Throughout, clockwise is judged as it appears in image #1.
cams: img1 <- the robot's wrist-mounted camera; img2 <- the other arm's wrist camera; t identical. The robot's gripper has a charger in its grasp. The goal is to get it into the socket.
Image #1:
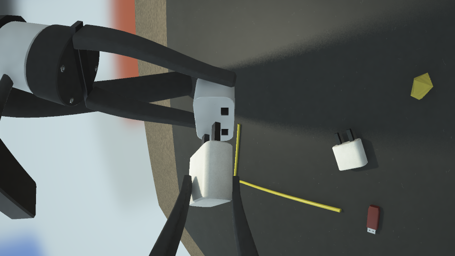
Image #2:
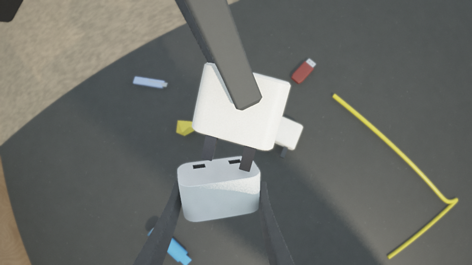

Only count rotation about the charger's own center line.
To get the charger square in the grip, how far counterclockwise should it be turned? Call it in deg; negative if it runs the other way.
23
